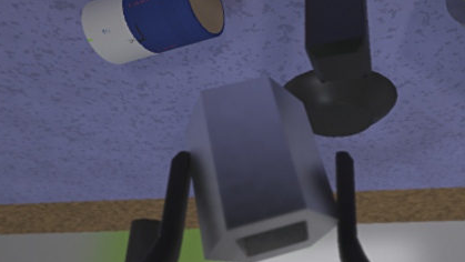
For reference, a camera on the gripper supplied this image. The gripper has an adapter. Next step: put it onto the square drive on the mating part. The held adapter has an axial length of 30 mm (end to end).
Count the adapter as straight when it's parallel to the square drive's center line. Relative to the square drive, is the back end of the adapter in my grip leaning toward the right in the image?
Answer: Yes
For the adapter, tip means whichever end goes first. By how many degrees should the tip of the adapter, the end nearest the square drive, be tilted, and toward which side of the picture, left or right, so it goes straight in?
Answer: 15° to the right
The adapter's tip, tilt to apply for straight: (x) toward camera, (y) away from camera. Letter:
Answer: x
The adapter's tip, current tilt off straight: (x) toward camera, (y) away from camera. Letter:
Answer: y
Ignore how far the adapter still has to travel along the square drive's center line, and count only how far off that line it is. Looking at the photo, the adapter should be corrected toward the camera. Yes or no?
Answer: Yes
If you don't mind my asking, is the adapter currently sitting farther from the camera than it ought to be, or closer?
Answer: farther
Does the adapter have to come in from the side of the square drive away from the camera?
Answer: Yes
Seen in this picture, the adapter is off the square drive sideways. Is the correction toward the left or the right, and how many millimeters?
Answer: Toward the right, 20.7 mm
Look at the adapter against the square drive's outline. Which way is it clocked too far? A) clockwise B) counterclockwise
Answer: A
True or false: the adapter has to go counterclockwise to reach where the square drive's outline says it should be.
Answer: True.
